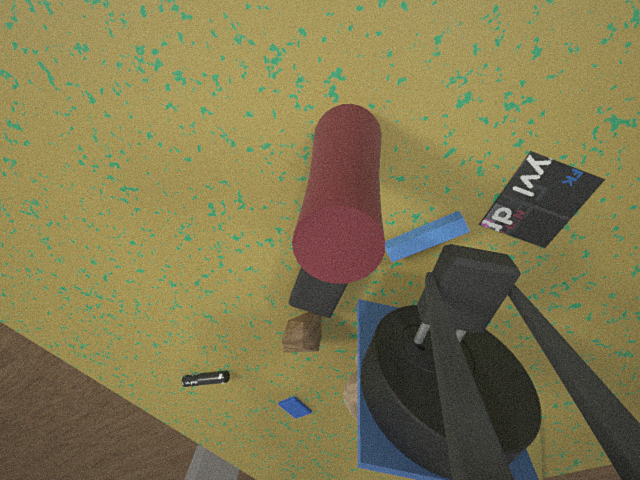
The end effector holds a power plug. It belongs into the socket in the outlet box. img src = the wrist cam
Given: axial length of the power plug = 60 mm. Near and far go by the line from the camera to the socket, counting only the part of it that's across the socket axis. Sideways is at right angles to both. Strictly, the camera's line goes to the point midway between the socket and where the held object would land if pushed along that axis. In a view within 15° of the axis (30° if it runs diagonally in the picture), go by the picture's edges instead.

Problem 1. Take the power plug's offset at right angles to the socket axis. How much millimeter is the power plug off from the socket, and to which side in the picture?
2.7 mm to the left
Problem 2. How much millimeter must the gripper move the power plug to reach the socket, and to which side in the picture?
2.7 mm to the right
